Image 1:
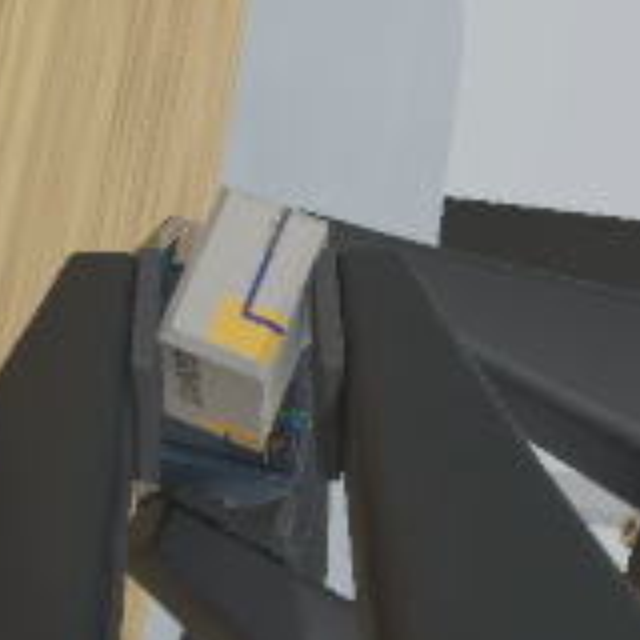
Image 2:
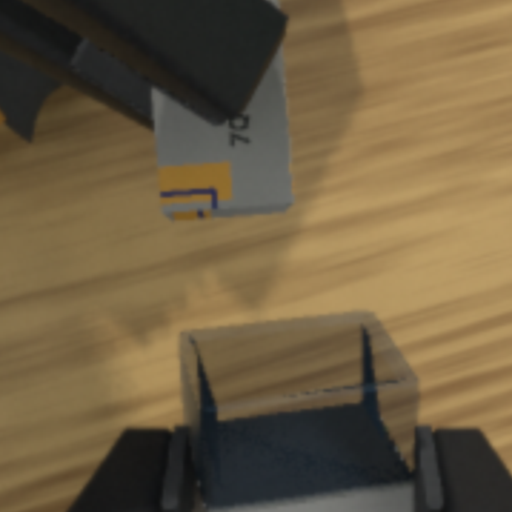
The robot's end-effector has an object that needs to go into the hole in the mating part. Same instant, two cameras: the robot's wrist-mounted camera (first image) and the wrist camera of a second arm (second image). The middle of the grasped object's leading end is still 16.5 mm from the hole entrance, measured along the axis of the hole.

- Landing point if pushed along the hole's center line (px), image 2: [236, 346]
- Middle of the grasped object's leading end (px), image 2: [231, 216]

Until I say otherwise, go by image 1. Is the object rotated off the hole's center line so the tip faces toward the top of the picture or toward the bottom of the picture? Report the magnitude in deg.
Down, 4.6°

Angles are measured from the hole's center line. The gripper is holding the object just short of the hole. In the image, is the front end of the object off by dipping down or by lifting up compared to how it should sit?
down
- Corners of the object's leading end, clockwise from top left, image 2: [172, 221], [179, 219], [286, 211], [285, 212]
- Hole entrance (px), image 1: [233, 349]
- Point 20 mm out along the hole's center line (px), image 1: [303, 303]

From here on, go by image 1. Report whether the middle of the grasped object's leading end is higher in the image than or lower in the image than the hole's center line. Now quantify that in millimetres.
Lower, 5.3 mm

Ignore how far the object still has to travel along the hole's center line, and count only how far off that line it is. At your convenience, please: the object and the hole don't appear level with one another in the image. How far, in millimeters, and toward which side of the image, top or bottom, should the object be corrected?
Toward the top, 5.3 mm
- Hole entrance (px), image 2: [293, 354]
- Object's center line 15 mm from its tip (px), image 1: [242, 311]

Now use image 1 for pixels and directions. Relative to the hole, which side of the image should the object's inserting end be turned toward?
Left

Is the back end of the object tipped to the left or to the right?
left
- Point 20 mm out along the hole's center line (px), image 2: [290, 192]
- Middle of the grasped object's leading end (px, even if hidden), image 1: [242, 364]

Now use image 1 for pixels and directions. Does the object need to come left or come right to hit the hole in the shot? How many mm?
Right, 4.8 mm

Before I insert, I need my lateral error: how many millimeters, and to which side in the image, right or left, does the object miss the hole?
4.8 mm, left

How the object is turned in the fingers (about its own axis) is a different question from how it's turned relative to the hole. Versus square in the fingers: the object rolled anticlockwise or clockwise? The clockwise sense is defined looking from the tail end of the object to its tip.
Clockwise
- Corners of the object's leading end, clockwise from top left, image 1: [231, 290], [303, 319], [254, 441], [180, 410]

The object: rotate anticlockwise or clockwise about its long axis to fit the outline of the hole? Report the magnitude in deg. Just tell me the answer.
Anticlockwise, 12.6°
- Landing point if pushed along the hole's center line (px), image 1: [188, 398]

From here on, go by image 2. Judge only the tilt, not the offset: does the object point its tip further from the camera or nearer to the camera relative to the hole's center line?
Nearer

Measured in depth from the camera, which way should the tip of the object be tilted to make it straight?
Away from the camera

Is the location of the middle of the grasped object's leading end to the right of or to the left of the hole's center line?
Left
